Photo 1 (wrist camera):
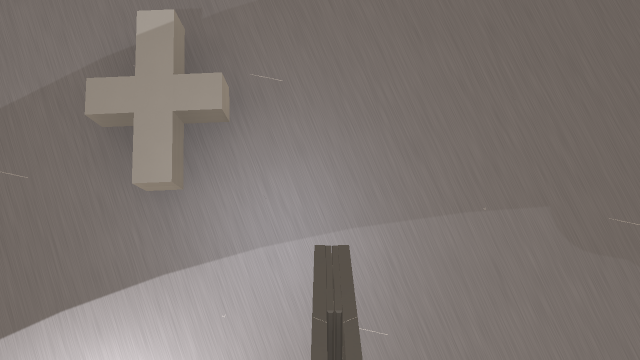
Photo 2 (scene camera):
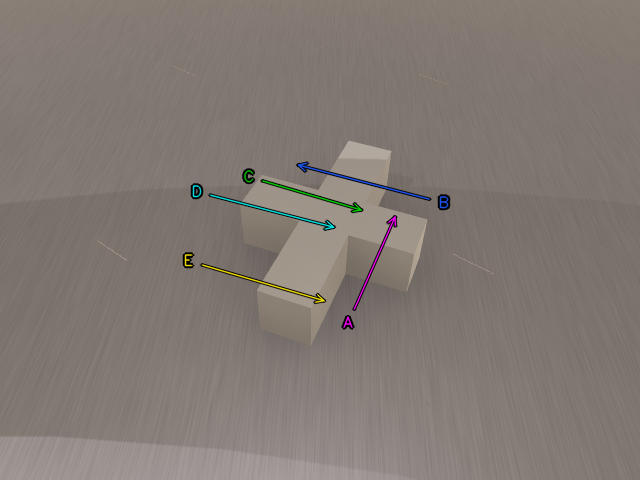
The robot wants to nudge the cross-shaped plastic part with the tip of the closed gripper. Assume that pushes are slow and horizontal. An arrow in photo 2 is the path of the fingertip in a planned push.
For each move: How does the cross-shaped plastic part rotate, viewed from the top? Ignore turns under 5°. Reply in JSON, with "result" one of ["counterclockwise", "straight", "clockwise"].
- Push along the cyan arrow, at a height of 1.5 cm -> {"result": "straight"}
